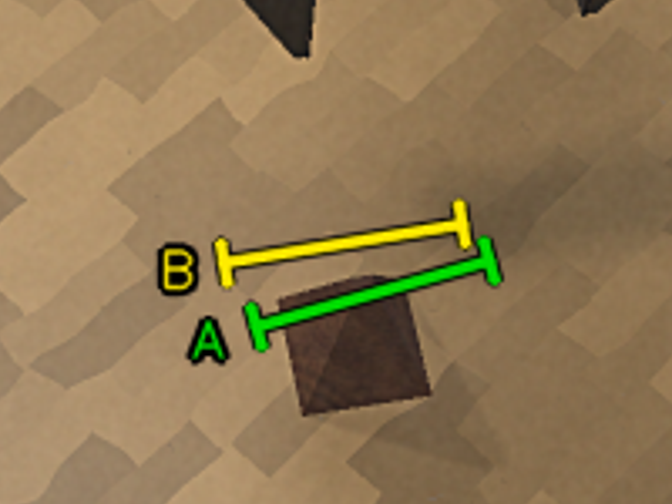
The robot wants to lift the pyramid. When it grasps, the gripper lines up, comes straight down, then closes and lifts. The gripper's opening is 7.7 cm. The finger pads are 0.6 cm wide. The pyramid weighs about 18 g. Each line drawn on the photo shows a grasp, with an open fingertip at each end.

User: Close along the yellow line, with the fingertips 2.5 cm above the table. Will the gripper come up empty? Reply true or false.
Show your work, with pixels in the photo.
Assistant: Open fingertips: [224, 263] and [462, 224]
Way in: clear.
Between the pads: nothing. They close 1.1 cm to the side of it.
Answer: true
